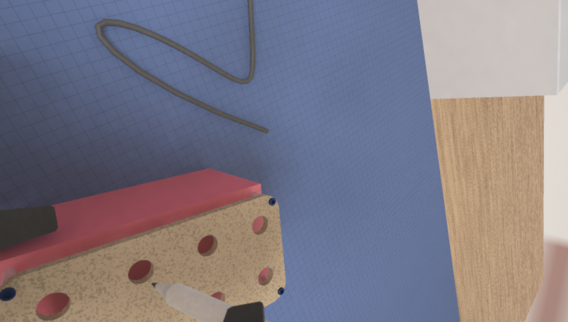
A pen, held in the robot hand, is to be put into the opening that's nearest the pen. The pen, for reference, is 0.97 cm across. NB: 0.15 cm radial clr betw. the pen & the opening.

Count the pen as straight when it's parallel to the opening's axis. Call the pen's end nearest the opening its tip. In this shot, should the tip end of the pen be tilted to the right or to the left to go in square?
It should be tilted to the right.
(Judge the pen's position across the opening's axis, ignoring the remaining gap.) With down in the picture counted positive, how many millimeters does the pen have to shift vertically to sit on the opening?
1.1 mm
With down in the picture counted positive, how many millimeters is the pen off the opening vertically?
-1.1 mm
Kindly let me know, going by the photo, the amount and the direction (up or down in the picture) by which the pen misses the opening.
Up, 1.1 mm
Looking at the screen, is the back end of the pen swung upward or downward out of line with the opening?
upward
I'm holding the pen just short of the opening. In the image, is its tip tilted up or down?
Down
